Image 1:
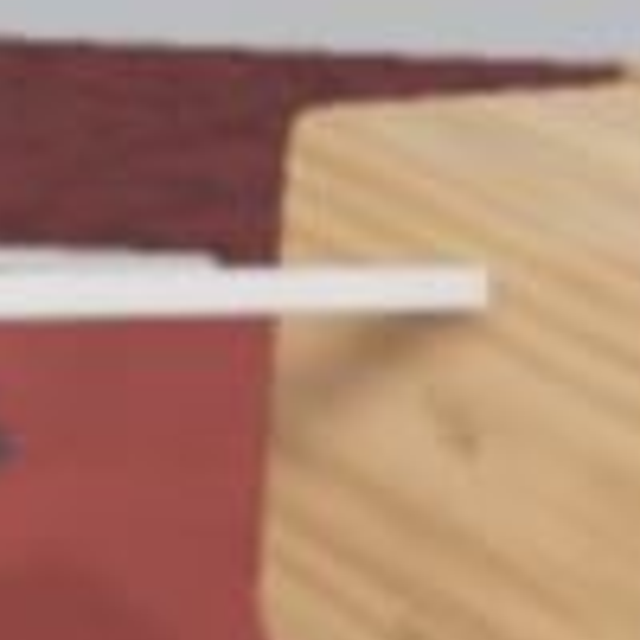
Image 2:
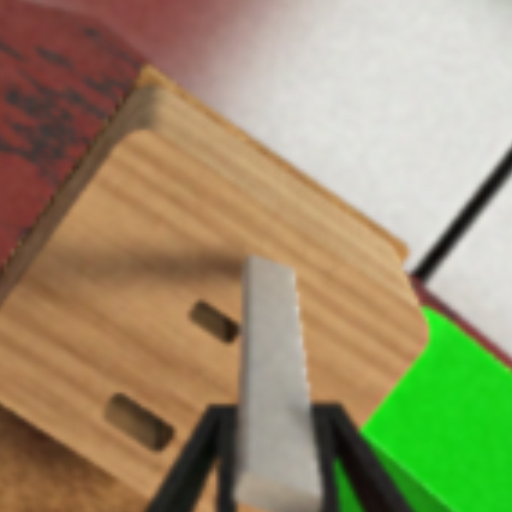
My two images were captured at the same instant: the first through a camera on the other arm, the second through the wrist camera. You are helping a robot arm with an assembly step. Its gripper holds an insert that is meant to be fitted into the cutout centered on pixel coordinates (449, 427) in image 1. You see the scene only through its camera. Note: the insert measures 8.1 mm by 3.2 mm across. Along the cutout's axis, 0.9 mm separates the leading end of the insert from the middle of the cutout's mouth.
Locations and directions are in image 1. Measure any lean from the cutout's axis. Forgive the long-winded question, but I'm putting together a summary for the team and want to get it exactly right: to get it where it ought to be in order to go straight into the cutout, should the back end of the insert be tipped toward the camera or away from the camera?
Toward
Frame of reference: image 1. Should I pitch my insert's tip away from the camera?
Yes.
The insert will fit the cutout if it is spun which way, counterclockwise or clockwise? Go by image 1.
clockwise
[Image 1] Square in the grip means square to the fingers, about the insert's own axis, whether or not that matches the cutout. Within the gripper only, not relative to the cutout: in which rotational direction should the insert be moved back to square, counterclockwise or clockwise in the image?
Counterclockwise
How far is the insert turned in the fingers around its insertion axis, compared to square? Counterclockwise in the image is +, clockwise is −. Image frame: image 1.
-20.7°
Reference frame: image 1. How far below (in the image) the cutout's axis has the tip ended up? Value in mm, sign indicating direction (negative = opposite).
-11.3
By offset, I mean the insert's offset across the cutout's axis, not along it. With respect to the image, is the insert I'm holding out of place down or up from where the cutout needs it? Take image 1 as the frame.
up
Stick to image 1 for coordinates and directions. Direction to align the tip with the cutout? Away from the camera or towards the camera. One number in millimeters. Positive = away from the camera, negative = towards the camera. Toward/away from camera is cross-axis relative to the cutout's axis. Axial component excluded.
6.2
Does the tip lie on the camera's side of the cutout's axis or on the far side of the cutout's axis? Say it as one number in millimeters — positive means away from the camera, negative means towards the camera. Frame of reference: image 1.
-6.2
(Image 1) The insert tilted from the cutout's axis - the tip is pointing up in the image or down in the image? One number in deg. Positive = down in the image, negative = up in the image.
4.6
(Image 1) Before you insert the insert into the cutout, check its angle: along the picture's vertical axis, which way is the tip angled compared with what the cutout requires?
Down
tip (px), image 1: (462, 288)
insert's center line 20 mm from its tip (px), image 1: (238, 291)
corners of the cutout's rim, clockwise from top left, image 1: (423, 385), (480, 420), (476, 469), (419, 432)
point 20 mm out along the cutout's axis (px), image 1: (238, 453)
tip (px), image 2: (268, 270)
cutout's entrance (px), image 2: (214, 322)
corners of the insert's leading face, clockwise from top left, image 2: (247, 252), (295, 269), (288, 287), (241, 271)
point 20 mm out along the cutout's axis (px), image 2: (216, 374)
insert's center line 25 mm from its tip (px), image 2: (270, 314)
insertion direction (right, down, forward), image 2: [0.01, -0.22, 0.98]
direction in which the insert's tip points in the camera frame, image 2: [0.05, -0.12, 0.99]
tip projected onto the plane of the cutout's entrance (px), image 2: (268, 268)
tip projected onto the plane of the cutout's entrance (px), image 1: (472, 287)
